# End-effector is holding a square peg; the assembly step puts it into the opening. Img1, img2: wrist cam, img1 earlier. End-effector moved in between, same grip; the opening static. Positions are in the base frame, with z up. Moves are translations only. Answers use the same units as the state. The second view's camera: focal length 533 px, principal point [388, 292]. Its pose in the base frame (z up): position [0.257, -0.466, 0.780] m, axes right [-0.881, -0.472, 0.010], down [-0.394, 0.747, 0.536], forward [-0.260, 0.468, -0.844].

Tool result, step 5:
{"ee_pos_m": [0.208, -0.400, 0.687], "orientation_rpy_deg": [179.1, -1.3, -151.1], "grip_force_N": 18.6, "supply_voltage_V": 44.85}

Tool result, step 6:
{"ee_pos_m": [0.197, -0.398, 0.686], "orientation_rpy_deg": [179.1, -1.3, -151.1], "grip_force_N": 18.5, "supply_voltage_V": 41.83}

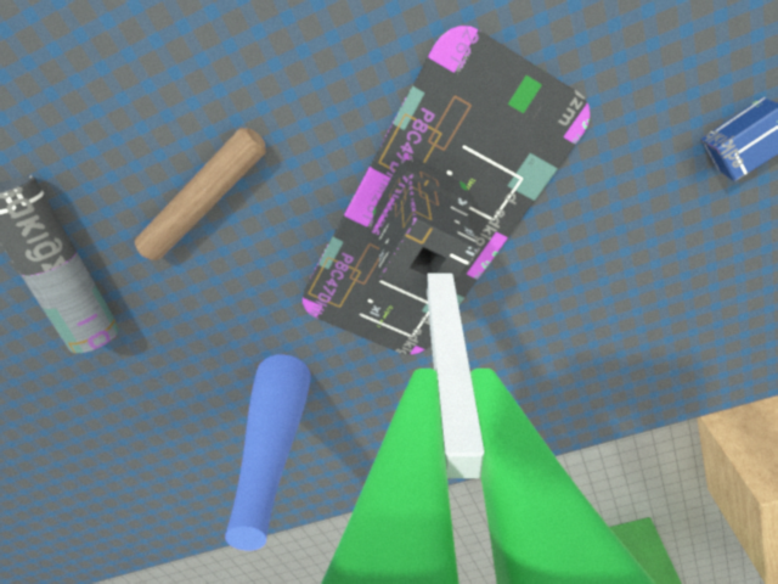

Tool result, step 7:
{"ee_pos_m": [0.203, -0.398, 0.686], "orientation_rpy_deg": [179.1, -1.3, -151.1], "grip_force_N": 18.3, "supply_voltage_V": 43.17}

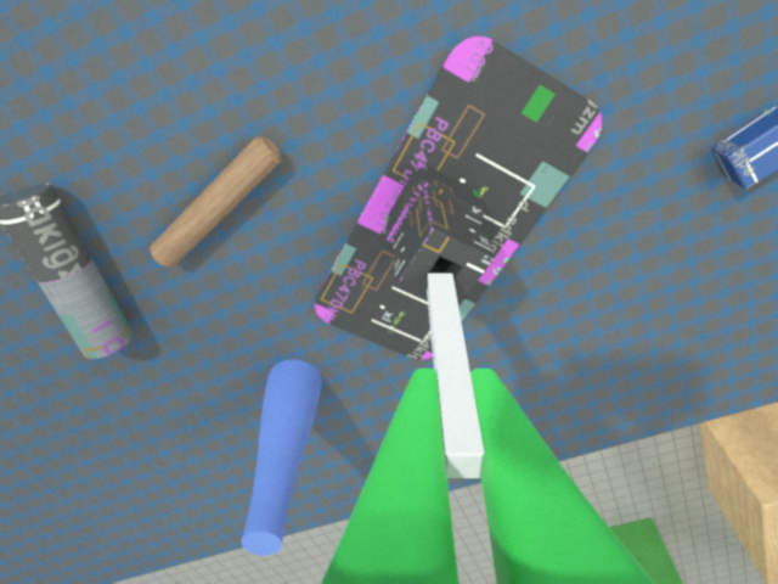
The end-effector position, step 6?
[0.197, -0.398, 0.686]
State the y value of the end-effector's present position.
-0.398 m
